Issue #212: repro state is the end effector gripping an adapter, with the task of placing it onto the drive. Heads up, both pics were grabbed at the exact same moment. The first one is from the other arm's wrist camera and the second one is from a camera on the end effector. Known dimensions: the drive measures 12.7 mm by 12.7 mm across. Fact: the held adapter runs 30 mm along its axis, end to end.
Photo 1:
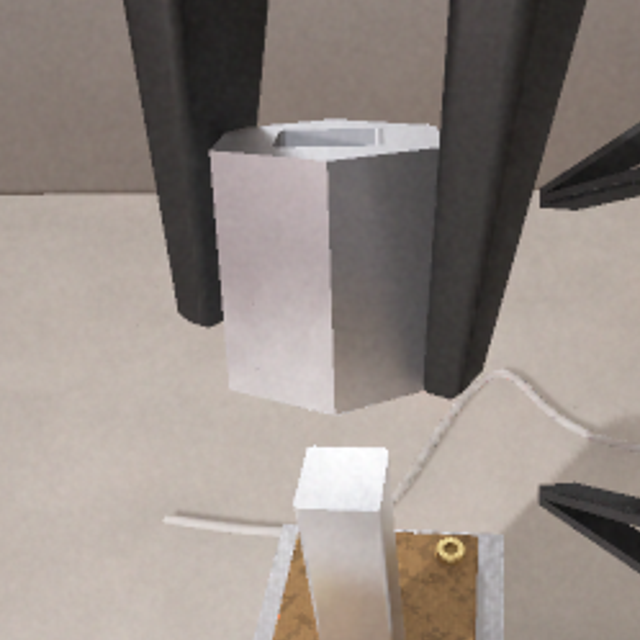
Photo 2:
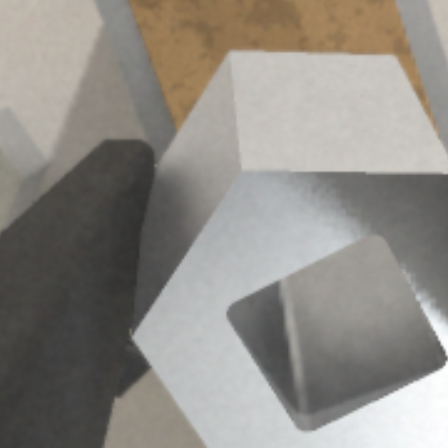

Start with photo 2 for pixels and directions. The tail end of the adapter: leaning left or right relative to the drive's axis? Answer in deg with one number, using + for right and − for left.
3
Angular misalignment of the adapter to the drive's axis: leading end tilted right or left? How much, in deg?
Left, 3°
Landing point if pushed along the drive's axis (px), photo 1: [351, 477]
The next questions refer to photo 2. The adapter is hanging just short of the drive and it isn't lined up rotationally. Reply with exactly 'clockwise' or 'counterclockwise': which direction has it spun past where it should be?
counterclockwise
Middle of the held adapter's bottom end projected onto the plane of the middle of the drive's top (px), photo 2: [301, 160]
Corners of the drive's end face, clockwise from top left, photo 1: [307, 446], [388, 448], [379, 511], [292, 508]
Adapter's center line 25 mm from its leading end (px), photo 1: [331, 178]
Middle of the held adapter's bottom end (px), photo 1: [337, 364]
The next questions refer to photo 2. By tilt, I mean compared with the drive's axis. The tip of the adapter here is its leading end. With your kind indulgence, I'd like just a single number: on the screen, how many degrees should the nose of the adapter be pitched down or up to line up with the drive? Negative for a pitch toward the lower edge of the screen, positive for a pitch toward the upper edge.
-15°
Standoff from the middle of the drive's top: 2.2 cm
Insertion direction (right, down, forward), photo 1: [0.08, 0.79, 0.60]
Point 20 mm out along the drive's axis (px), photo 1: [327, 374]
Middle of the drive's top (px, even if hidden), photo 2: [312, 156]
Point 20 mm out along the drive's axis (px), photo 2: [319, 177]
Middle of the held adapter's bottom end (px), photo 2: [305, 185]
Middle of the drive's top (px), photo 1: [342, 477]
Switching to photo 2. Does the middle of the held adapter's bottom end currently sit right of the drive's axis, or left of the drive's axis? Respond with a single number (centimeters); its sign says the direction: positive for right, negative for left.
-0.1
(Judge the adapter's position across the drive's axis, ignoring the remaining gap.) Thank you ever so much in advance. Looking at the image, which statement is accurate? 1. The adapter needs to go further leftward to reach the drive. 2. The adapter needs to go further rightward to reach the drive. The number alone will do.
2
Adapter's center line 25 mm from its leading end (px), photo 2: [332, 306]
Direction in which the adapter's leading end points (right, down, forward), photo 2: [-0.12, -0.43, 0.90]
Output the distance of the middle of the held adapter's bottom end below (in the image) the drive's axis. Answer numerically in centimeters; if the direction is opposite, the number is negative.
0.1
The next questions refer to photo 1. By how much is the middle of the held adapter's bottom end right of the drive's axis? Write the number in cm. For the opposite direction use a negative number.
0.1
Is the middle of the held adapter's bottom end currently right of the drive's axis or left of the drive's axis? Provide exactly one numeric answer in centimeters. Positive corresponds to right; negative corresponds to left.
0.1
